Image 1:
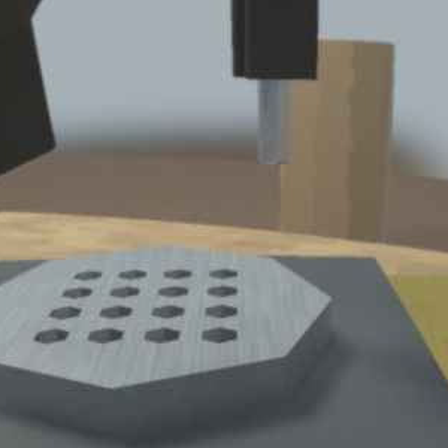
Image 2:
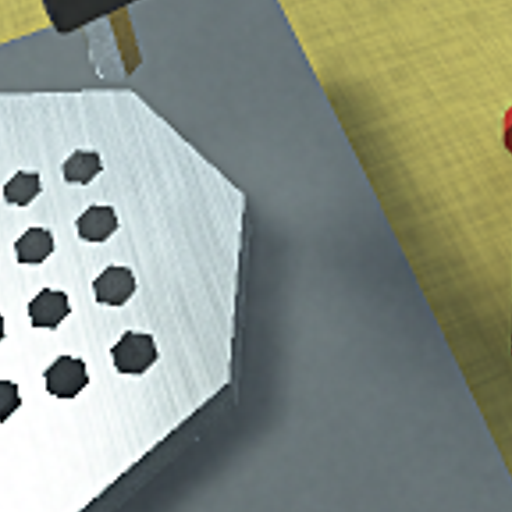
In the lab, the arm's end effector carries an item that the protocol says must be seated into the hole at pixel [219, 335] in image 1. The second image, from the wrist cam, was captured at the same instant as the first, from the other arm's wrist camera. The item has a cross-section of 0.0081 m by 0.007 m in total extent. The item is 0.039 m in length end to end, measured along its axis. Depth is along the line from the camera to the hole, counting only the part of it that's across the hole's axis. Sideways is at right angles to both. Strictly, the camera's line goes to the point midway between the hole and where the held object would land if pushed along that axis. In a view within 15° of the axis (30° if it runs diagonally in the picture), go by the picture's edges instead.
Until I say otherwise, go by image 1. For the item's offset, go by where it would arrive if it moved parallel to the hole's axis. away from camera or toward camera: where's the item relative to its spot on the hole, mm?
away from camera, 33.4 mm
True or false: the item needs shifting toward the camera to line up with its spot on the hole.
True
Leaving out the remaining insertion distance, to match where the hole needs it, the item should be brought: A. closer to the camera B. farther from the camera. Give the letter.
A
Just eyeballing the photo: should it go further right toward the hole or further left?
It should go further left.
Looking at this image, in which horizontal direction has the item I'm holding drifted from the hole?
To the right.
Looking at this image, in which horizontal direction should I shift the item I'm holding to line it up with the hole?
To the left.
